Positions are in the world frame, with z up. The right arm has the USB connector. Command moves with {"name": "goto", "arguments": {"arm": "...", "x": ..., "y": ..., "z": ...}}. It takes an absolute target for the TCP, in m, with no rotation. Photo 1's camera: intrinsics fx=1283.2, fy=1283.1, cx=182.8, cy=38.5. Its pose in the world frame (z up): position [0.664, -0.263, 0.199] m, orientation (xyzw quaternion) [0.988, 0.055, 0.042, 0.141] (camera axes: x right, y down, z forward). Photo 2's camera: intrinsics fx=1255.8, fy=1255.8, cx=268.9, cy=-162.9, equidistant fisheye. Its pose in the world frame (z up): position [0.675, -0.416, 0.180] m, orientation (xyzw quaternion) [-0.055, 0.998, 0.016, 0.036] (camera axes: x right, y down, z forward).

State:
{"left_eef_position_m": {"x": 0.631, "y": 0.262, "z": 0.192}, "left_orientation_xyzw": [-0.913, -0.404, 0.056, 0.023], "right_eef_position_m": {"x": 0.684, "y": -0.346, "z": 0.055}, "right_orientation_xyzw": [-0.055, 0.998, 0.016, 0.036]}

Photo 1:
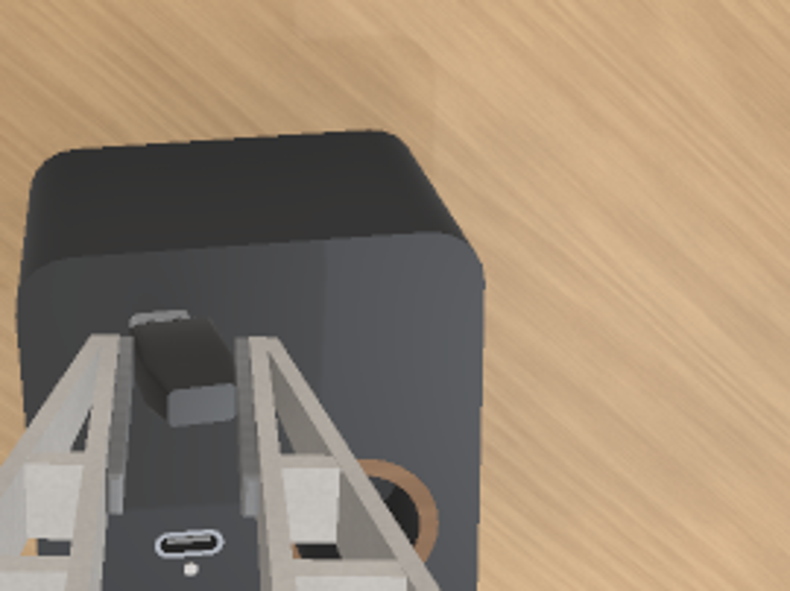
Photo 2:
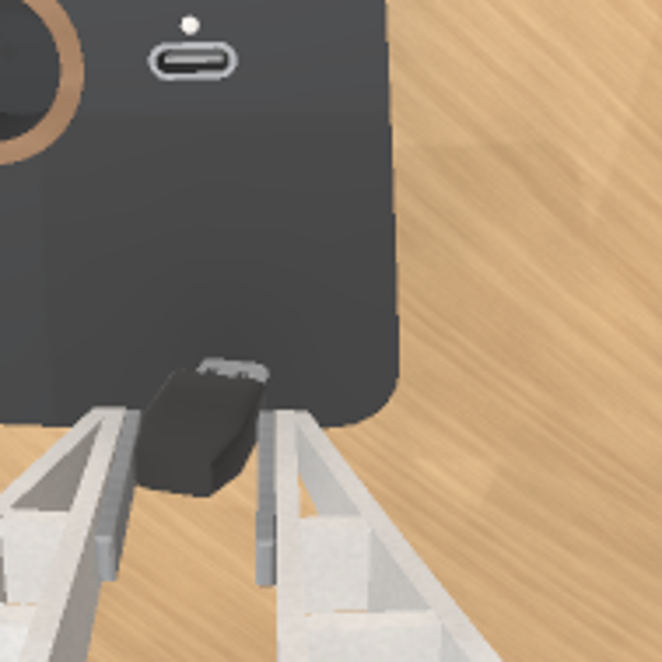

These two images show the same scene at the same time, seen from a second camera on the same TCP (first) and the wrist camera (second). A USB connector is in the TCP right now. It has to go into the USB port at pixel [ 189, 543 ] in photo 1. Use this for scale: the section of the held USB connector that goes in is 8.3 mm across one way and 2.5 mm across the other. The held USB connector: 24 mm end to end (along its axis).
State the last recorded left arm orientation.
[-0.913, -0.404, 0.056, 0.023]
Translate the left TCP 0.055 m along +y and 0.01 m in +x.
{"name": "goto", "arguments": {"arm": "left", "x": 0.641, "y": 0.317, "z": 0.192}}
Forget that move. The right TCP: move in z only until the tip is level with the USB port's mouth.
{"name": "goto", "arguments": {"arm": "right", "x": 0.684, "y": -0.346, "z": 0.053}}
